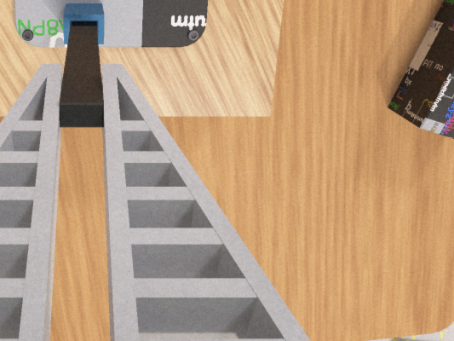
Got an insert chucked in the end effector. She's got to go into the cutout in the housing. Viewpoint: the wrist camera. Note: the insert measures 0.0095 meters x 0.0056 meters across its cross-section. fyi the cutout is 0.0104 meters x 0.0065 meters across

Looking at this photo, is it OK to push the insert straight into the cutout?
Yes. It's lined up and straight, so push it straight in.
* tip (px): (83, 33)
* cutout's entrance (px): (83, 29)
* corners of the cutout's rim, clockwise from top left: (69, 20), (97, 20), (97, 38), (70, 38)
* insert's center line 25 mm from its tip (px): (83, 49)

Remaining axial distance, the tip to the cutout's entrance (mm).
Unclear when looking along the axis: roughly 0 to 20 mm. A side view would settle it.
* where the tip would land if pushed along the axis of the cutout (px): (83, 29)
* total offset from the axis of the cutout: 0 mm
